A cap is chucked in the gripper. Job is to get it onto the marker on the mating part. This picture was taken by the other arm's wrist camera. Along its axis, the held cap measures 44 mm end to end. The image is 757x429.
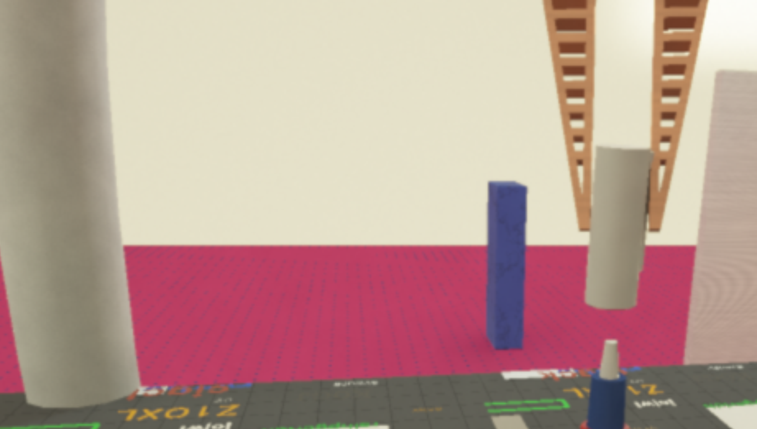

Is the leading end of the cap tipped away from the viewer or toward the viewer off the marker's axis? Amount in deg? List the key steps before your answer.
If it were straight, the cap would be seen about 77° from end-on
It's seen about 75° from end-on
Its tail end leans 77 - 75 = 2° toward the viewer, so its leading end points away from the viewer
Answer: away, 2°
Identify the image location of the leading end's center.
(610, 303)
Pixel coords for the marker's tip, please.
(611, 341)
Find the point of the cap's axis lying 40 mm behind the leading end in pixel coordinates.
(621, 163)
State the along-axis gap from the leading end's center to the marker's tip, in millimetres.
11.5 mm
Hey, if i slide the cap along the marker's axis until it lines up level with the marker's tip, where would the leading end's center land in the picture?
(607, 340)
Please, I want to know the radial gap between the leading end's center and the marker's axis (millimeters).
1.5 mm
